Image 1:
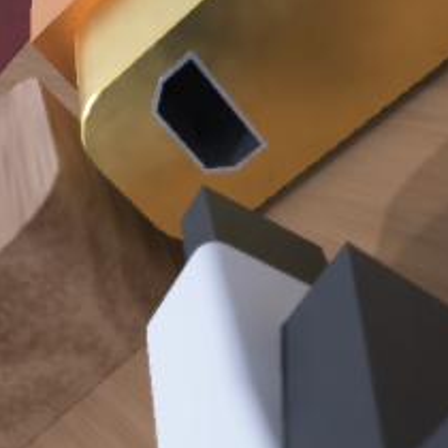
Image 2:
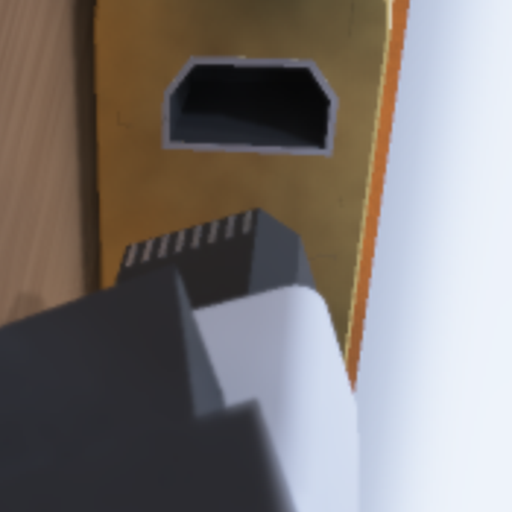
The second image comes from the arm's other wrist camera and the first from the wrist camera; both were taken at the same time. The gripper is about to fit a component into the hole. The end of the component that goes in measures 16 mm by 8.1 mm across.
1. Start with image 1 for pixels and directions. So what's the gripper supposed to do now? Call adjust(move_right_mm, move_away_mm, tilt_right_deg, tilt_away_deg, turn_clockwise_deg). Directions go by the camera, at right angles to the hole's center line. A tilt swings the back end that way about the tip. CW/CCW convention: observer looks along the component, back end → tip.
adjust(0.1, 0.1, 1, 2, 20)
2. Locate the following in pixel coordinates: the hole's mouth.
(204, 122)
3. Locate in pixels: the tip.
(244, 244)
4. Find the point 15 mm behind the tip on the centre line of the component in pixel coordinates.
(265, 317)
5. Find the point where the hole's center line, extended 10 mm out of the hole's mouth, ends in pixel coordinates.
(214, 153)
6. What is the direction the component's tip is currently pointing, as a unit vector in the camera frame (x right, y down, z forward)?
[-0.13, -0.65, 0.75]
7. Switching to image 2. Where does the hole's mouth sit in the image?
(248, 106)
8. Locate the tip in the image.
(206, 268)
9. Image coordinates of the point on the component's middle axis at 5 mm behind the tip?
(201, 299)
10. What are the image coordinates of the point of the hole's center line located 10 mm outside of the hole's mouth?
(237, 147)
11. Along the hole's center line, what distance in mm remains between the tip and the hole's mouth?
33.8 mm
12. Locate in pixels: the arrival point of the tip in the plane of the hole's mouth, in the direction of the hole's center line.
(250, 106)
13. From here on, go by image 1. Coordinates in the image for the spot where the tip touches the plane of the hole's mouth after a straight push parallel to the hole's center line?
(204, 121)
